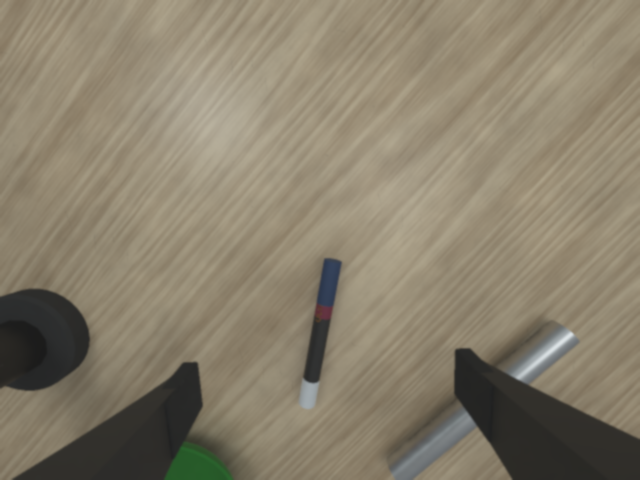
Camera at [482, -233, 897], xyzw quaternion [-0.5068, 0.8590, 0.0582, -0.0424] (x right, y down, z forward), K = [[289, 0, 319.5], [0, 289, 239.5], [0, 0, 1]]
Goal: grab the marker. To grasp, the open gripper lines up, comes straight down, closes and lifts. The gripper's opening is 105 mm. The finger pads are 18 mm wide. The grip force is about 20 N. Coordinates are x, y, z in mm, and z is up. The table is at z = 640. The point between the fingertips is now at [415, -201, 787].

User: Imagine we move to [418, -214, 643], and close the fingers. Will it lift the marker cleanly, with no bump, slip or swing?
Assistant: Yes

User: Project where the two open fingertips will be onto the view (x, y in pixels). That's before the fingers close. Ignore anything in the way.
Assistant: [274, 273] and [390, 268]

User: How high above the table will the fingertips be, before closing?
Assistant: 3 mm

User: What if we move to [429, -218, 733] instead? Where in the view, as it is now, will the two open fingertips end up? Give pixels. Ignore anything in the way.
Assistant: [247, 294] and [425, 285]

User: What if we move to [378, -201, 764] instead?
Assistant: [257, 412] and [462, 402]

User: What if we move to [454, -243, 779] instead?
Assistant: [244, 251] and [496, 239]

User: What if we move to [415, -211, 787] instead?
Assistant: [220, 374] and [474, 361]

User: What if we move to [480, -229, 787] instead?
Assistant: [172, 214] and [447, 201]

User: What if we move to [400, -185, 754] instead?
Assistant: [213, 380] and [408, 370]

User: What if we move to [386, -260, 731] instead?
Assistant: [344, 320] and [515, 311]

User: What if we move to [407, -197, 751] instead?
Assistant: [228, 356] and [421, 347]
